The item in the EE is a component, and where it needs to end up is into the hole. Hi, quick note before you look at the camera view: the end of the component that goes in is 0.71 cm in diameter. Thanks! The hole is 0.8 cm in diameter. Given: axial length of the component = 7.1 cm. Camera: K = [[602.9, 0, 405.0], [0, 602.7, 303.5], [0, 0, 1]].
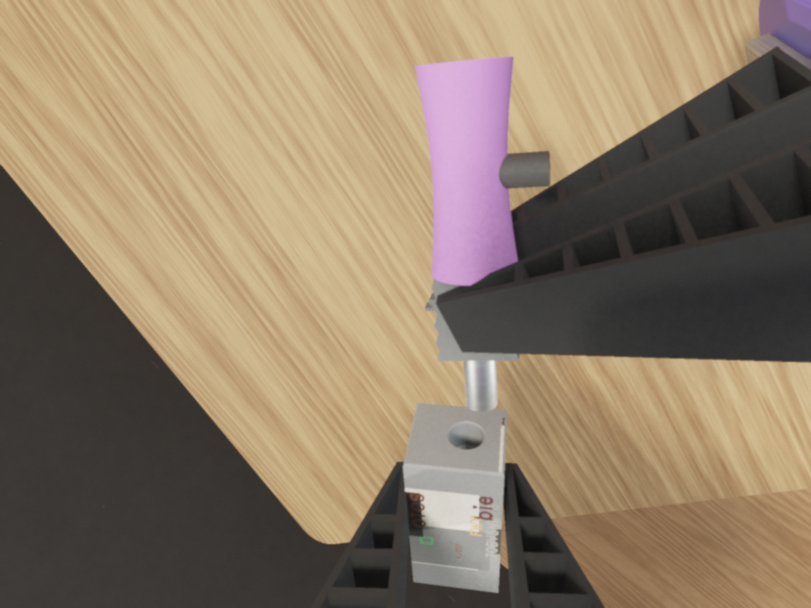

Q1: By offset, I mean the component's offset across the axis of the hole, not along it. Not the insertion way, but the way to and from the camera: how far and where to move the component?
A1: 1.5 mm closer to the camera
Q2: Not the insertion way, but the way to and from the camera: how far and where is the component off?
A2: 1.5 mm too far from the camera
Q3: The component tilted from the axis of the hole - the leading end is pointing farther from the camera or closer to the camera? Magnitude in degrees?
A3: Closer, 14.0 degrees
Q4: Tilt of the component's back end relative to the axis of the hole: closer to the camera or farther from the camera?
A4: Farther
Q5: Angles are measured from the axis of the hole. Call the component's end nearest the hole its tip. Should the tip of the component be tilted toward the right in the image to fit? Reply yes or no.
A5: no
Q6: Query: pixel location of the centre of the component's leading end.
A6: [481, 404]
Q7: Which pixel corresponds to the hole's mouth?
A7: [466, 435]
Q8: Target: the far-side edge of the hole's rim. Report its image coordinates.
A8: [466, 422]
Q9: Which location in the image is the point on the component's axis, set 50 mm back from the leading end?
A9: [469, 177]
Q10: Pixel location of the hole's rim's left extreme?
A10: [448, 434]
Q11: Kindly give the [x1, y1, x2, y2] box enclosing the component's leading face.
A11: [465, 396, 497, 412]
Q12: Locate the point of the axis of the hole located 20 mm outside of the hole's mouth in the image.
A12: [466, 368]
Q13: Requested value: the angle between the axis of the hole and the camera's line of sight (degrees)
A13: 43.0 degrees
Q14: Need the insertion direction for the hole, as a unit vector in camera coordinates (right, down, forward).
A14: [0.06, 0.82, 0.57]
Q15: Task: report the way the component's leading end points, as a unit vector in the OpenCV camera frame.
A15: [0.09, 0.93, 0.35]
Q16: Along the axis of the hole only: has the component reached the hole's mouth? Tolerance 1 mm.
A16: No
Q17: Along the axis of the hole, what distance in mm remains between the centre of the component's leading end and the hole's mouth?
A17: 8.4 mm
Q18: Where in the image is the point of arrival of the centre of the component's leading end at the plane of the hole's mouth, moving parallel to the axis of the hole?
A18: [481, 430]
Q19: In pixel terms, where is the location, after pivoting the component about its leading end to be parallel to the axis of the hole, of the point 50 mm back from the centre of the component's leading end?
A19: [485, 196]
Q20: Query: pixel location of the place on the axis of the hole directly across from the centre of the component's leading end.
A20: [466, 408]
